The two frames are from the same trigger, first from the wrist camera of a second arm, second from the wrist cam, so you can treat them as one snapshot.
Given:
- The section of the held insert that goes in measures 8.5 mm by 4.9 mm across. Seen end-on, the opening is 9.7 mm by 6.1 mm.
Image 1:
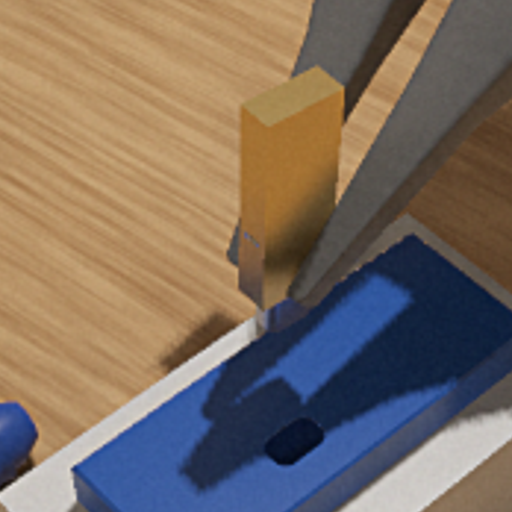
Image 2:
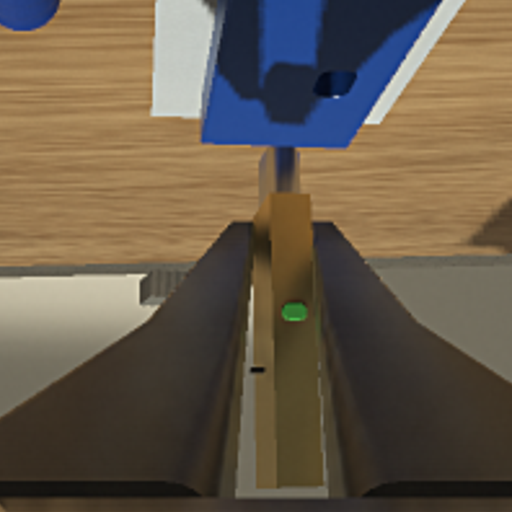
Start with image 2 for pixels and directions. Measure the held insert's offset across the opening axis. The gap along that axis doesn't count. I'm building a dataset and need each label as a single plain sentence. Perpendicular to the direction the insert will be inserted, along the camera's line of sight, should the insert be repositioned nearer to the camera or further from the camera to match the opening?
It should be repositioned further from the camera.
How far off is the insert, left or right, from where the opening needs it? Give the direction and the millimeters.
9.0 mm left
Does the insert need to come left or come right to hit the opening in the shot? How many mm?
Right, 9.0 mm
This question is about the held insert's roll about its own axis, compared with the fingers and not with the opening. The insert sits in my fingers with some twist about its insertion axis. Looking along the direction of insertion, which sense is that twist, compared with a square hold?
Clockwise
